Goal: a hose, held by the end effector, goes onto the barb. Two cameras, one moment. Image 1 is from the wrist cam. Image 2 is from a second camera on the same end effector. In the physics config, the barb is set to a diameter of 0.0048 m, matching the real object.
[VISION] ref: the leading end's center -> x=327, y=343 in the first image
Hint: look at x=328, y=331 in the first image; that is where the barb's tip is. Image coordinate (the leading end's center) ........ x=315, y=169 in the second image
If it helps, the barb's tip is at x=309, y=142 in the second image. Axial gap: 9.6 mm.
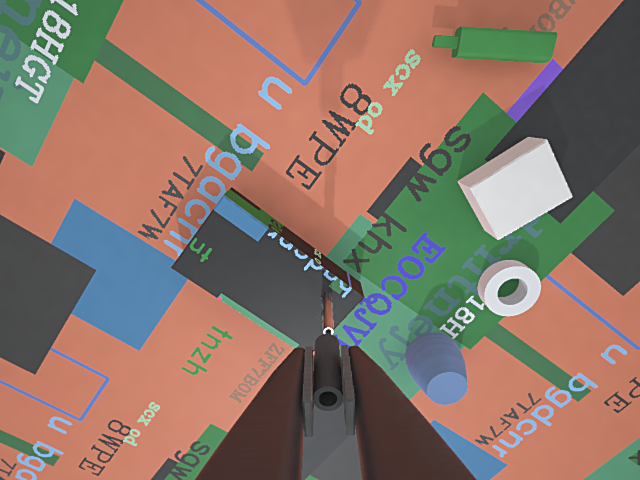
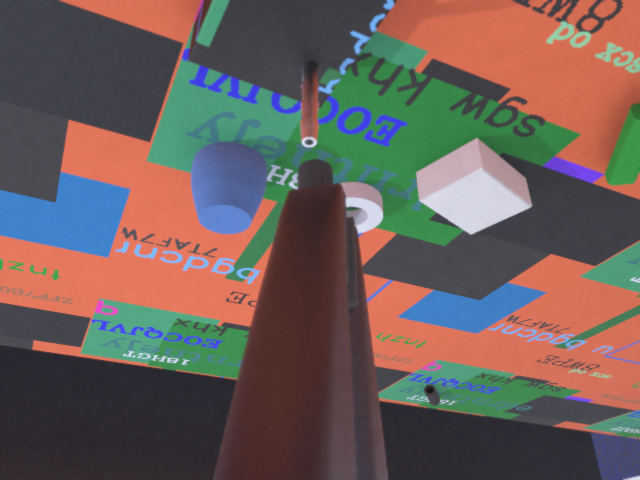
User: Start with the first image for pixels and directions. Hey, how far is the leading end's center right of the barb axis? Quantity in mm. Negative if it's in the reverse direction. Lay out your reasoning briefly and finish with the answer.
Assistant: Leading end at x=327, y=343, barb at x=328, y=331
Gap along the axis ≈ 9.6 mm
Pushed straight on, it lands at x=326, y=327
Its miss has a component of 1.9 px left
Scale that way ≈ 2.73 px/mm
Offset = 1.9 / 2.73 = 0.7 mm
So: -0.7
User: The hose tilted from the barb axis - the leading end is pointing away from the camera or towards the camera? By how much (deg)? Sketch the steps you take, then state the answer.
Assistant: Leading end at x=327, y=343
20 mm back along its center line: x=327, y=384
If it were straight, that would be at x=328, y=385
The difference has a component of 1.0 px towards the camera
At about 2.8 px/mm, that's 1.0 / 2.8 = 0.4 mm
Its back end leans asin(0.4 / 20) = 1° that way, so its leading end points away from the camera
So: away, 1 degree
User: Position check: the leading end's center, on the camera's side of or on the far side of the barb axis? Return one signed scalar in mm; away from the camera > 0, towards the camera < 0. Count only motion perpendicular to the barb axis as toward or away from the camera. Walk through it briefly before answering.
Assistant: The first image: leading end at x=327, y=343, barb at x=328, y=331
The second image: leading end at x=315, y=169, barb at x=309, y=142
Let g be the gap along the axis, d the offset away from the first image's camera, and s the offset to the right in the first image
s ≈ -0.7 mm
In the first image it looks 3.9 mm out along the axis: 0.56 g + 0.83 d = 3.9
In the second image it looks 1.5 mm across the axis (right is positive): -0.96 d + 0.28 s = 1.5
Solving: g = 9.6 mm, d = -1.8 mm
So: -1.8
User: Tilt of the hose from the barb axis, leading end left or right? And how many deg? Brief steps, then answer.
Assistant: Leading end at x=327, y=343
20 mm back along its center line: x=327, y=384
If it were straight, that would be at x=328, y=385
The difference has a component of 1.2 px left
At about 3.46 px/mm, that's 1.2 / 3.46 = 0.3 mm
Its back end leans asin(0.3 / 20) = 1° that way, so its leading end points right
So: right, 1 degree
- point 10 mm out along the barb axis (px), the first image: x=329, y=348
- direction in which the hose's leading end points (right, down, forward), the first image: [0.01, -0.32, 0.95]
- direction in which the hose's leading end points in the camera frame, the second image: [-0.01, -0.83, 0.56]
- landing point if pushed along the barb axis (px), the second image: x=315, y=139
